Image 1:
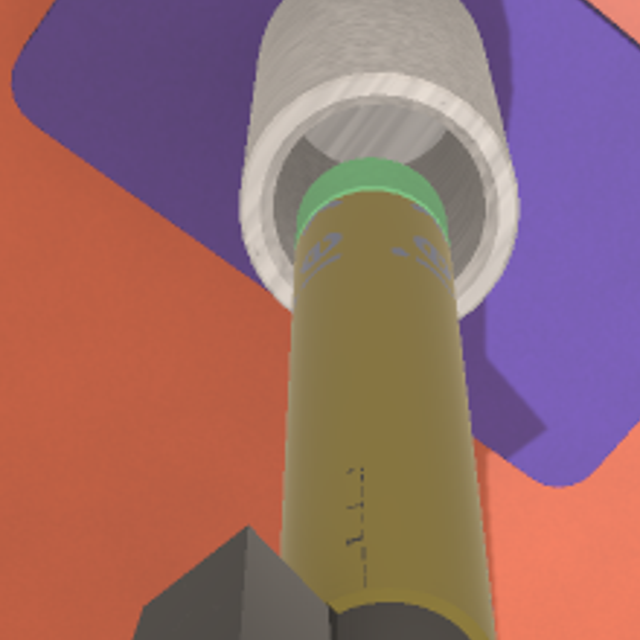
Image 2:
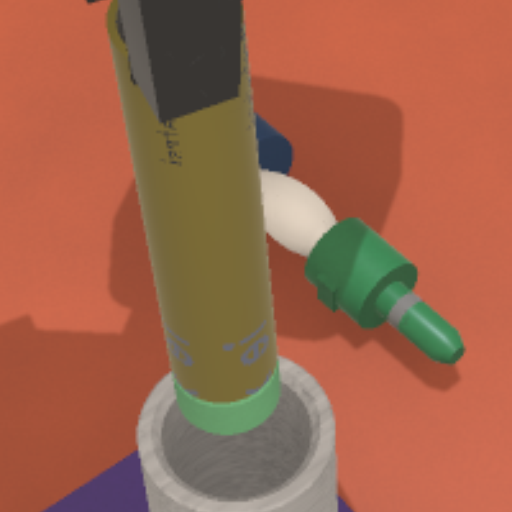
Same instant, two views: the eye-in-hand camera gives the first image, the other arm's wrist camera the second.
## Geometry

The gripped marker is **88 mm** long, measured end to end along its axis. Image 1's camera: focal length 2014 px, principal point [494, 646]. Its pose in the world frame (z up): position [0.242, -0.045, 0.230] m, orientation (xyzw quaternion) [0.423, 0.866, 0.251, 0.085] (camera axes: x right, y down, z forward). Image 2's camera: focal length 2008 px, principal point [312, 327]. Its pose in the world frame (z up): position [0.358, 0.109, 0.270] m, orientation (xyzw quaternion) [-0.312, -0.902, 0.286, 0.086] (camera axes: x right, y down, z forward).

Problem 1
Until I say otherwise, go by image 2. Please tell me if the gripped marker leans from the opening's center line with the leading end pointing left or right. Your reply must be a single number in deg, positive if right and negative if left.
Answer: 1
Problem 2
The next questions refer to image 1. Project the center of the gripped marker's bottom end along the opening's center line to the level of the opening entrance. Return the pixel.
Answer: [370, 202]
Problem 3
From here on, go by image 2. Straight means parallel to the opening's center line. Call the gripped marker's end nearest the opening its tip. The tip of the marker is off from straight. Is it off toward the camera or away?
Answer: away
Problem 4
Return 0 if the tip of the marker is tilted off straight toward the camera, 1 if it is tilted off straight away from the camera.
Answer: 1
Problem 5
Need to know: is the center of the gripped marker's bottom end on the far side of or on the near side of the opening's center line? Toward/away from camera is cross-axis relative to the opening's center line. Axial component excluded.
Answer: Far side
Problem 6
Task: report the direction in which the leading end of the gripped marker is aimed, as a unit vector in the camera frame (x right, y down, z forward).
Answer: [0.04, 0.53, 0.85]
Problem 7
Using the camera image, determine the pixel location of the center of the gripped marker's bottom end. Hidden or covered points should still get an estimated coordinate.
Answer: [228, 392]
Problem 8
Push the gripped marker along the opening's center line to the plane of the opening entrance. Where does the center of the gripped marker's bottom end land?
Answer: [231, 420]
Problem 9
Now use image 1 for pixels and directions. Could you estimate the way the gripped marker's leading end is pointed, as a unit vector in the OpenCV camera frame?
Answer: [-0.06, -0.55, 0.83]
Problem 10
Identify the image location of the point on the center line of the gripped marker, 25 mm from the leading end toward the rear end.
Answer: [375, 347]
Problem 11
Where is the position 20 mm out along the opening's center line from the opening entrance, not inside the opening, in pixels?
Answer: [384, 292]
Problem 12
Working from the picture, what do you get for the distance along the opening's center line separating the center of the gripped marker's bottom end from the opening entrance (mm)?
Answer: 6.5
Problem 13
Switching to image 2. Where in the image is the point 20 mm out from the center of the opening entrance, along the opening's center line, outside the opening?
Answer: [226, 339]
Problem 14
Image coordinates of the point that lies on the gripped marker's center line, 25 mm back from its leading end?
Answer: [213, 283]
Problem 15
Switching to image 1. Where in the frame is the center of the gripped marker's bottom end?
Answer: [371, 226]
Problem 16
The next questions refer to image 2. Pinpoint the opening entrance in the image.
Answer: [235, 428]
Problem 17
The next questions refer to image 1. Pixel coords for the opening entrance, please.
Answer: [380, 214]
